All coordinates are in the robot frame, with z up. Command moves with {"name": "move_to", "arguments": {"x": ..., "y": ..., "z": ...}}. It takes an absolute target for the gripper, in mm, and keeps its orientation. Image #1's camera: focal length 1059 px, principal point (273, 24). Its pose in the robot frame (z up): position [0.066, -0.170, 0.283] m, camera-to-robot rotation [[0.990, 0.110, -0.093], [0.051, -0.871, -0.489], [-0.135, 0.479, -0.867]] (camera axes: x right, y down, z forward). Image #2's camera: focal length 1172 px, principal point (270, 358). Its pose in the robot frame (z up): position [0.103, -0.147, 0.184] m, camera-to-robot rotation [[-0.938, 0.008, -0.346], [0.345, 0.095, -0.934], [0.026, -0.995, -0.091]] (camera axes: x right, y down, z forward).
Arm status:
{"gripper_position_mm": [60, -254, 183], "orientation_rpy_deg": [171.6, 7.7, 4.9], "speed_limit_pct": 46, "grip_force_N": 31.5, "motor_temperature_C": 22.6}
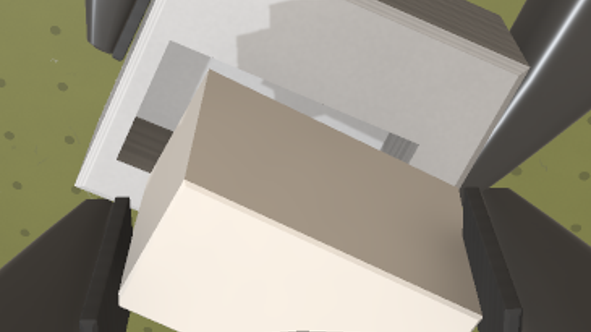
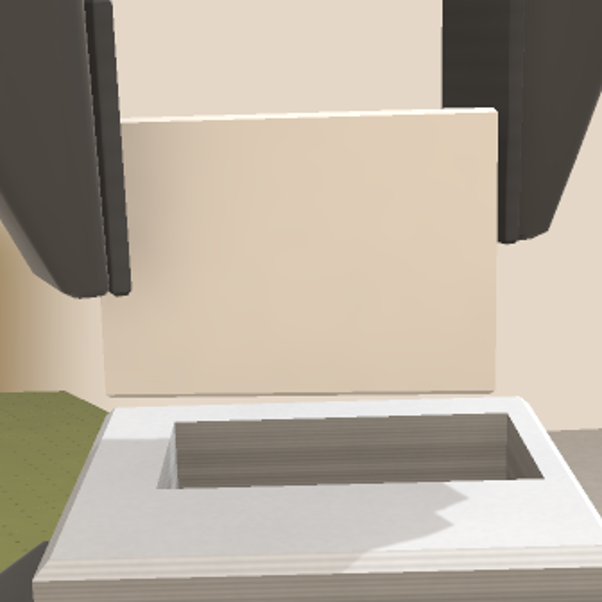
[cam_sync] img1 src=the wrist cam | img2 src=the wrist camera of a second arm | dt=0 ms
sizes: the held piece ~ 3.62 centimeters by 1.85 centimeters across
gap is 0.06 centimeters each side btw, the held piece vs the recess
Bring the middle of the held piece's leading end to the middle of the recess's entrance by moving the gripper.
{"name": "move_to", "arguments": {"x": 54, "y": -256, "z": 175}}
